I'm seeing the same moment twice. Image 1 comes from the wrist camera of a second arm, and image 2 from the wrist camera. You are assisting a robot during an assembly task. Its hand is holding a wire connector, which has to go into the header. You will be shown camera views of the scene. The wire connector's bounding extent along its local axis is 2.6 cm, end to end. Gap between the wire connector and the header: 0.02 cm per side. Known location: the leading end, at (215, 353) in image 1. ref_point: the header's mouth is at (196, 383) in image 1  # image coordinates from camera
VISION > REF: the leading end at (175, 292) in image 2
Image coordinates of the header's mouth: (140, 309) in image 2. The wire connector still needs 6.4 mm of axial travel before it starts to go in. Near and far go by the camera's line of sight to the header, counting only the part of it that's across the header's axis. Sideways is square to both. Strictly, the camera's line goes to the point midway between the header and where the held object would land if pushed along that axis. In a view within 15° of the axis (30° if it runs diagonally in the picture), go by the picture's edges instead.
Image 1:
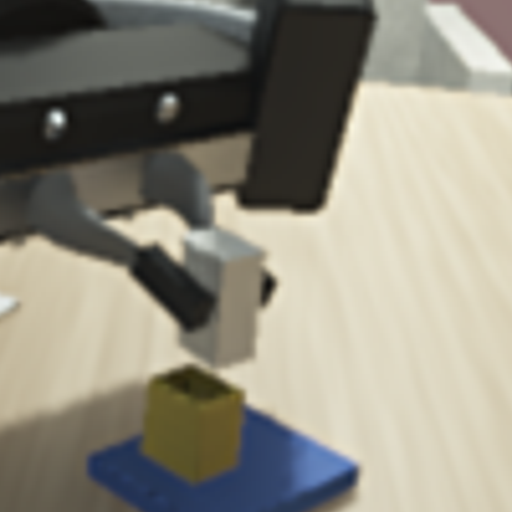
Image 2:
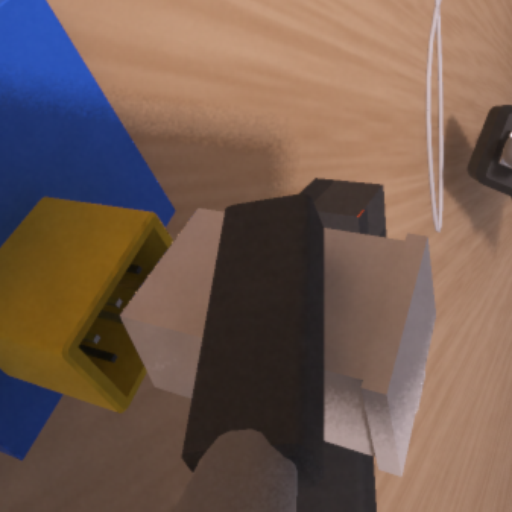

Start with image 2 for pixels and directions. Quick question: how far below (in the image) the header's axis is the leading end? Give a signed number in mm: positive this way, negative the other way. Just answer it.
-2.4

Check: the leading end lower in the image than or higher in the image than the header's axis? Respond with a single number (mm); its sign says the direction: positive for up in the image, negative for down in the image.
2.4

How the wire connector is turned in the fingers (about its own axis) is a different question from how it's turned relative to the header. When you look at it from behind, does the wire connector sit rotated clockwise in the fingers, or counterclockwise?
clockwise

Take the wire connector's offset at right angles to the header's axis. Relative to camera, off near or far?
Near

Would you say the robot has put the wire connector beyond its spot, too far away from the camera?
No

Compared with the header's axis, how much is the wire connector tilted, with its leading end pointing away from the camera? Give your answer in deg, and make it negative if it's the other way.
-2

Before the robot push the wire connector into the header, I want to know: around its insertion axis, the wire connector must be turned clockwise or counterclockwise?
Counterclockwise

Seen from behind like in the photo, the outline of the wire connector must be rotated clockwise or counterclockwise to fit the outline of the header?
counterclockwise

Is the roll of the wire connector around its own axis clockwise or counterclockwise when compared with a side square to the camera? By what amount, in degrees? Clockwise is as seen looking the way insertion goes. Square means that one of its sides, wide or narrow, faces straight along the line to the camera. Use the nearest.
Clockwise, 33°

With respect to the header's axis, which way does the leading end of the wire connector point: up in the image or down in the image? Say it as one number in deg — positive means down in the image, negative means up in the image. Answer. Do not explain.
-1
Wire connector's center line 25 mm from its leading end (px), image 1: (223, 247)
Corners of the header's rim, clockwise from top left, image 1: (155, 377), (191, 364), (238, 389), (202, 403)
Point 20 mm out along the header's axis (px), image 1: (205, 298)
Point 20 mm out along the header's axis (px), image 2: (297, 346)
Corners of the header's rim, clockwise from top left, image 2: (153, 226), (189, 280), (127, 397), (77, 347)
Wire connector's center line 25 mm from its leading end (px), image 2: (405, 345)
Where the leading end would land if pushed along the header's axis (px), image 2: (128, 282)
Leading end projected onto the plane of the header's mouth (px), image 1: (212, 380)

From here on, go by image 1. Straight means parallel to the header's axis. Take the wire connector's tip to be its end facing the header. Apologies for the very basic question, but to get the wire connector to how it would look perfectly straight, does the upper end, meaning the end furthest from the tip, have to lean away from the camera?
Yes
